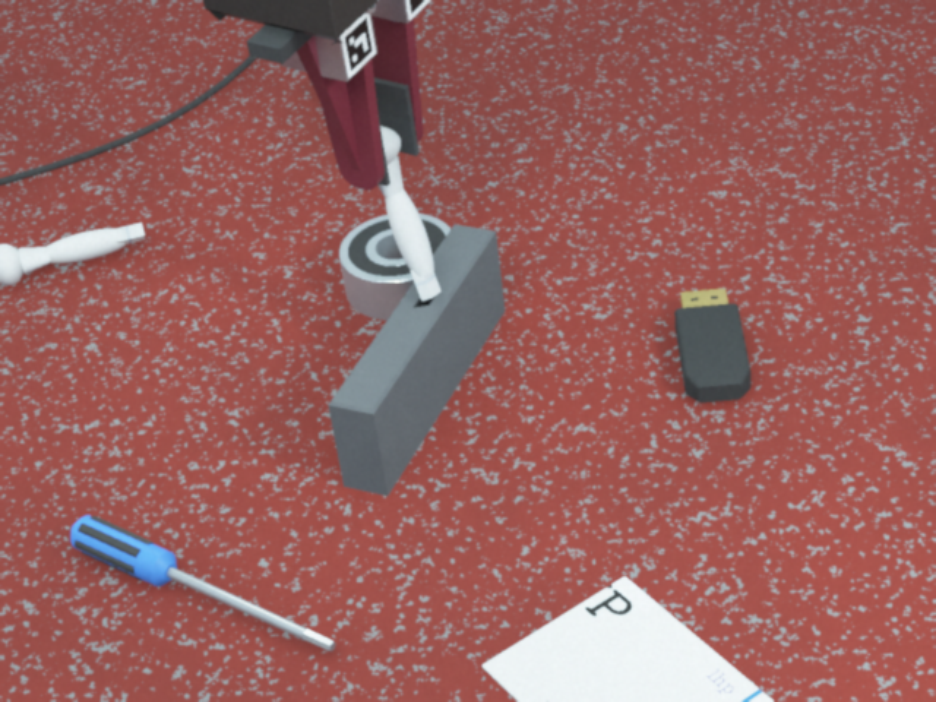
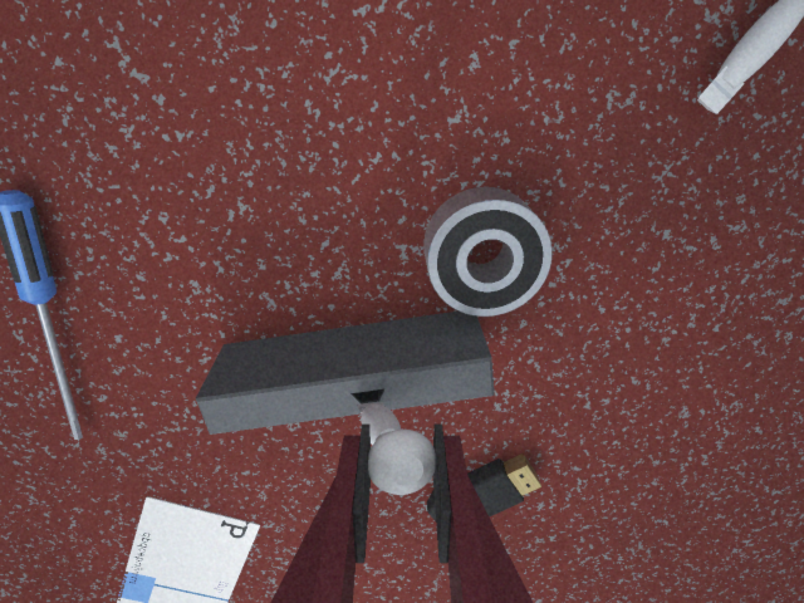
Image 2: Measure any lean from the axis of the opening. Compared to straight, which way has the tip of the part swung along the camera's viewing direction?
Away from the camera
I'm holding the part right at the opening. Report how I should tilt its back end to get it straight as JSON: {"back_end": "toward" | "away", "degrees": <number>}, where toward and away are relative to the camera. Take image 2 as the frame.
{"back_end": "away", "degrees": 24}
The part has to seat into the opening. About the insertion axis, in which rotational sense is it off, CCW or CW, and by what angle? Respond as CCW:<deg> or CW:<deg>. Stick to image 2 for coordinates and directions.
CW:8
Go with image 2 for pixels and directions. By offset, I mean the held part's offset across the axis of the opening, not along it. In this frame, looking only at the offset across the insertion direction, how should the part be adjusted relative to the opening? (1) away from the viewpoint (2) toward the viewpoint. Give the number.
2
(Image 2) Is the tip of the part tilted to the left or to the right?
The tip is tilted to the left.
